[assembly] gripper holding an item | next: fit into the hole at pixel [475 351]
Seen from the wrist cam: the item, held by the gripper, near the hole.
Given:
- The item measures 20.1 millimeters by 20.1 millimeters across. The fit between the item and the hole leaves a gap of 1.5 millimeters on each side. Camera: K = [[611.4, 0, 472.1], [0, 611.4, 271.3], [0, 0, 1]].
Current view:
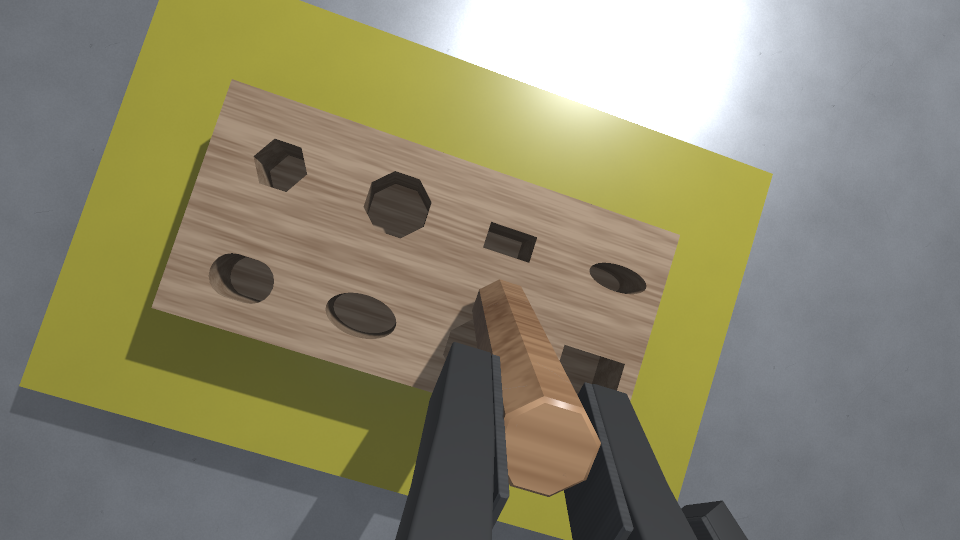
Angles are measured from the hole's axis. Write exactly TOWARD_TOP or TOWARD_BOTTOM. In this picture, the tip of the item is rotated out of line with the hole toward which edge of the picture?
TOWARD_TOP
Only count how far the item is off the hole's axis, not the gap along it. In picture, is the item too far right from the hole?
Yes
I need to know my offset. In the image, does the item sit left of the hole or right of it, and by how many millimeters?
Right of it, 8.4 mm
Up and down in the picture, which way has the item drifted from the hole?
Up
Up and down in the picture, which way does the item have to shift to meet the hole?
Down
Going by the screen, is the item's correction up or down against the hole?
The correction is down on the screen.
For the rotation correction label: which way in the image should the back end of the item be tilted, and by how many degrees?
Right, 5°
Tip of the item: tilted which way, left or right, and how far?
5° to the right
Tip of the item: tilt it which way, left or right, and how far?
5° to the left
